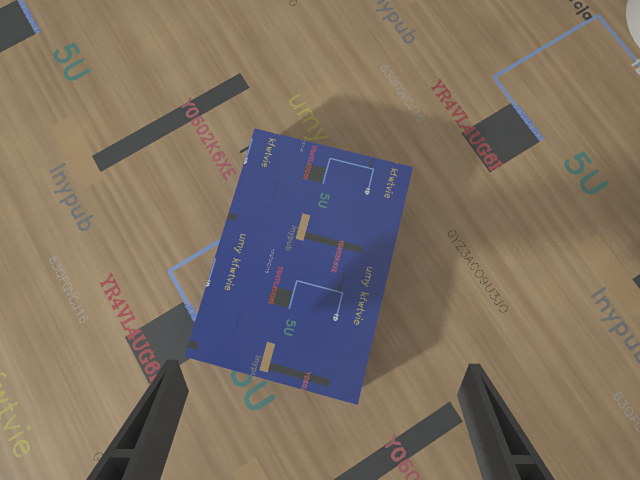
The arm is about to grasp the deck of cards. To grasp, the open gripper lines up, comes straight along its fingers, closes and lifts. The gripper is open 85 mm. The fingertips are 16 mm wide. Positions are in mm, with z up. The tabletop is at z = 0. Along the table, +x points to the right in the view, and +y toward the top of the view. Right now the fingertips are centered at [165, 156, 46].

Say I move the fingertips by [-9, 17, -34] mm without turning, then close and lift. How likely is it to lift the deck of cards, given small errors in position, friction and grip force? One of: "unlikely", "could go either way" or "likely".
could go either way

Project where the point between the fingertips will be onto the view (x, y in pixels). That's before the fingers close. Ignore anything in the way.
[301, 315]

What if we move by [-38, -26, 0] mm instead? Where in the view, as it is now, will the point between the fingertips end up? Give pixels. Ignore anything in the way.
[194, 469]

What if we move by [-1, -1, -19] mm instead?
[320, 369]
